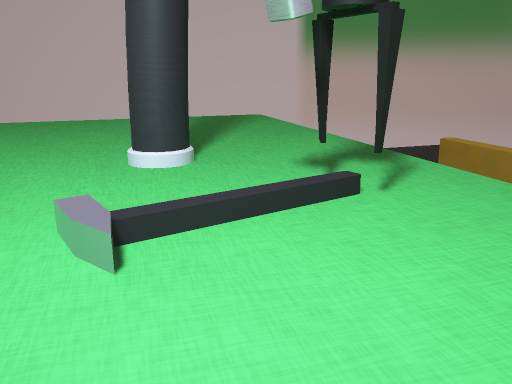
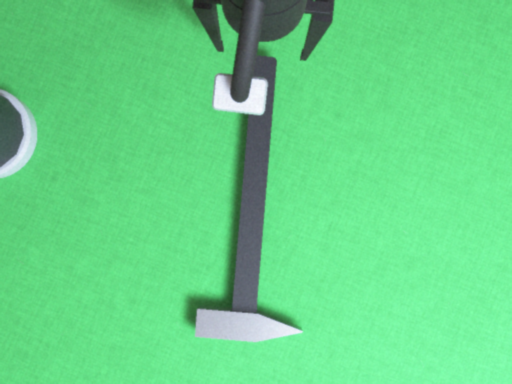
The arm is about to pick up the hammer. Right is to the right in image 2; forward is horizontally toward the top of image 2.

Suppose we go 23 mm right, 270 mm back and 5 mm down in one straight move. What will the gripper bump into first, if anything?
Nothing
